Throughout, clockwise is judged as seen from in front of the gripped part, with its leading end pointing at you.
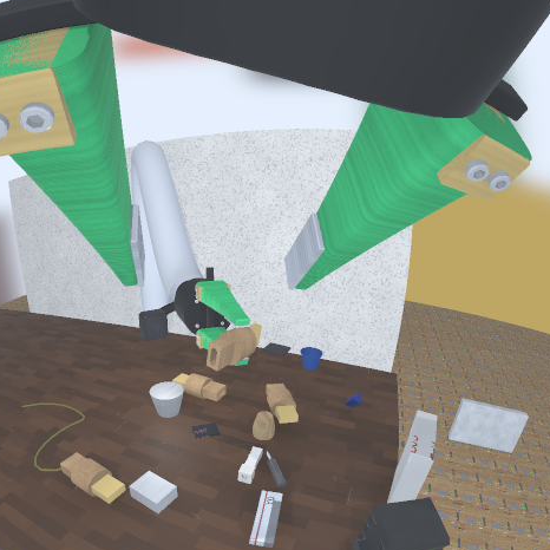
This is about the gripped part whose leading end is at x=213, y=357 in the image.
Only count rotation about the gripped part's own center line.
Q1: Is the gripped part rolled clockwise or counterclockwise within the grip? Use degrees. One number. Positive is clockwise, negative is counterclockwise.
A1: +9
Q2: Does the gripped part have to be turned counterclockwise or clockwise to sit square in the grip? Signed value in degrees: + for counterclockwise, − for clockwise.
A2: +9
